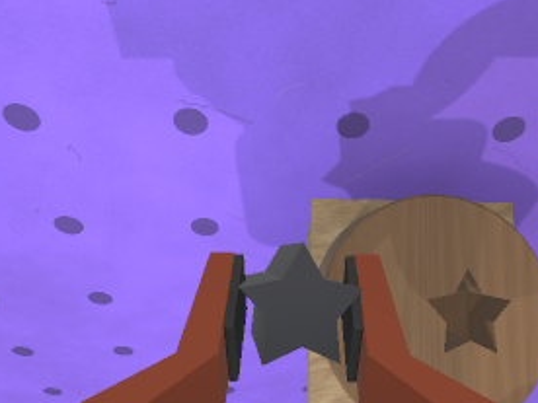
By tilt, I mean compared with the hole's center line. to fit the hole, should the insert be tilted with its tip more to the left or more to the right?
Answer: right

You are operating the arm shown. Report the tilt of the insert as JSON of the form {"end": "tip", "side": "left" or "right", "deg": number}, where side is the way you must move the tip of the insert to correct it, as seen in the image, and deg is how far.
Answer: {"end": "tip", "side": "right", "deg": 5.1}

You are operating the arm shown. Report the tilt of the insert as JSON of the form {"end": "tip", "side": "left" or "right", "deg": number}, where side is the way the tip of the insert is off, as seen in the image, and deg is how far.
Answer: {"end": "tip", "side": "left", "deg": 5.1}

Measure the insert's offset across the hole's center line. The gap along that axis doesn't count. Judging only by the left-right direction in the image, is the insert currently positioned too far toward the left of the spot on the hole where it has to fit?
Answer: Yes

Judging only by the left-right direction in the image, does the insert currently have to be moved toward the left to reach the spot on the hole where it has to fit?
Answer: No

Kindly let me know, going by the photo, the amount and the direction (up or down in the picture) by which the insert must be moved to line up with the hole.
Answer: Down, 7.0 mm

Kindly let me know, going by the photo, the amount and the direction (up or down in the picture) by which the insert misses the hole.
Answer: Up, 7.0 mm
